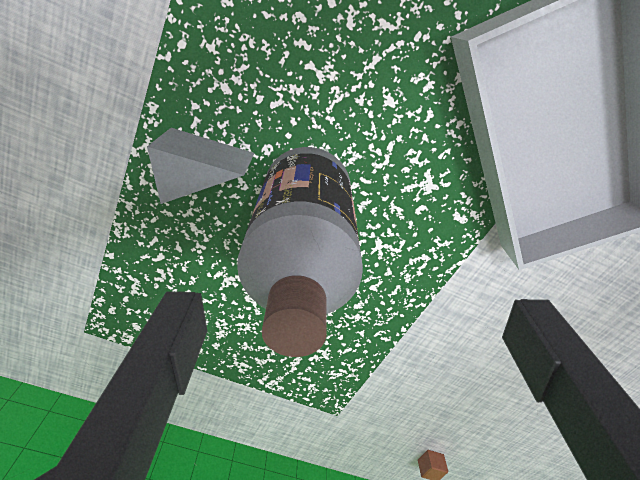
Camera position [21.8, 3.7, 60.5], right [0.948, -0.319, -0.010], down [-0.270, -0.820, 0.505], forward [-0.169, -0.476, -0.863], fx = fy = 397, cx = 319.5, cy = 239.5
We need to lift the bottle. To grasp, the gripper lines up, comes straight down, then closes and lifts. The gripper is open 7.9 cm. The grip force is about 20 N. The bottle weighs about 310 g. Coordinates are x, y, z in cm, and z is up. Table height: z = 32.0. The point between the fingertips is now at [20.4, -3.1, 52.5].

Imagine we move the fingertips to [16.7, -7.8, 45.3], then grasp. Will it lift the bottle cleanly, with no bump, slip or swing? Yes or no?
Yes

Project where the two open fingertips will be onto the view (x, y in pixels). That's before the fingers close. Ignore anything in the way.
[218, 301] and [378, 304]

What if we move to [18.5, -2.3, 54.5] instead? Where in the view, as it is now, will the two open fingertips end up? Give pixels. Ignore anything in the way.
[85, 362] and [451, 370]

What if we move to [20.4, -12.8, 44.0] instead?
[322, 336] and [463, 339]
